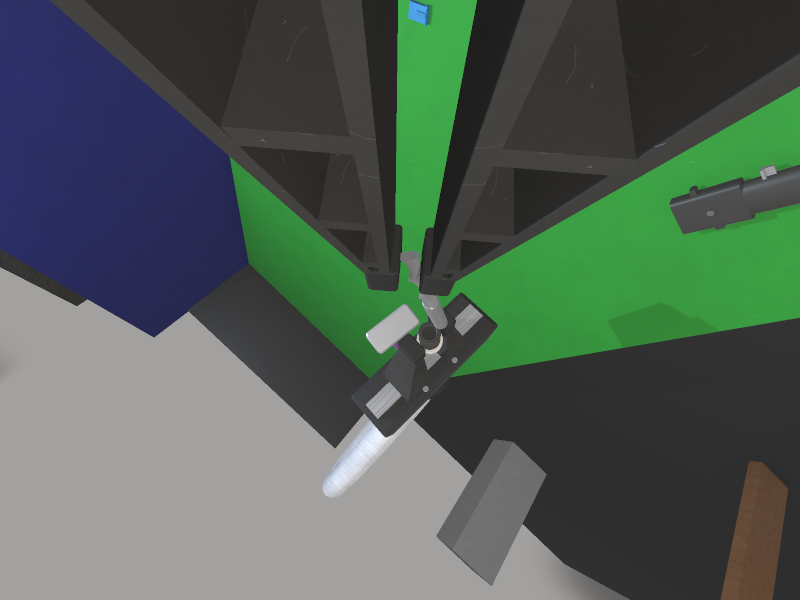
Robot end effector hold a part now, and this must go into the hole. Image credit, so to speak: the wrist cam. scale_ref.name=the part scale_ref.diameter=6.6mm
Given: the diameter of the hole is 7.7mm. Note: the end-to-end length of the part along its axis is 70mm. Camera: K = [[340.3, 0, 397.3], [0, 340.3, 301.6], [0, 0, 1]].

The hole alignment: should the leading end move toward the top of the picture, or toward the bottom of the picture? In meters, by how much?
0.0016 m up
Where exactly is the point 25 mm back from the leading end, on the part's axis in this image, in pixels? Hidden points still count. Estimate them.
(432, 306)
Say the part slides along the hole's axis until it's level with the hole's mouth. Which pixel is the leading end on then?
(439, 335)
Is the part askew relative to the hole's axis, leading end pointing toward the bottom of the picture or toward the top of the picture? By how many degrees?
2° down
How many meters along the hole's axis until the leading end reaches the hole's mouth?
Hard to tell from nearly end-on: probably 0.0190 to 0.0390 m. A side view would settle it.
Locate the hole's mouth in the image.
(429, 332)
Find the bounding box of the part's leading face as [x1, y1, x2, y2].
[435, 317, 446, 328]
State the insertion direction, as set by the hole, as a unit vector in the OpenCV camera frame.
[0.10, 0.30, 0.95]
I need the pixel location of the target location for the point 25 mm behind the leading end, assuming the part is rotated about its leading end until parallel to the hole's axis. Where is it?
(442, 307)
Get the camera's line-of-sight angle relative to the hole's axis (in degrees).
12
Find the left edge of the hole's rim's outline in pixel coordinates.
(422, 332)
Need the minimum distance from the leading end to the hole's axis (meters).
0.0056
